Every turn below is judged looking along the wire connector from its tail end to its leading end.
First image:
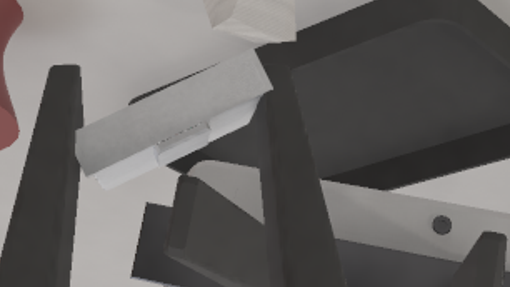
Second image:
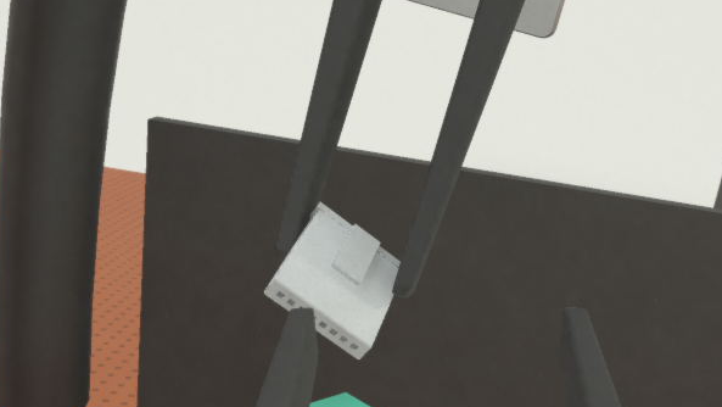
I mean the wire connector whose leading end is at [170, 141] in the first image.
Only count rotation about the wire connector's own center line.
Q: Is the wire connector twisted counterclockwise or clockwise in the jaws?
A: counterclockwise
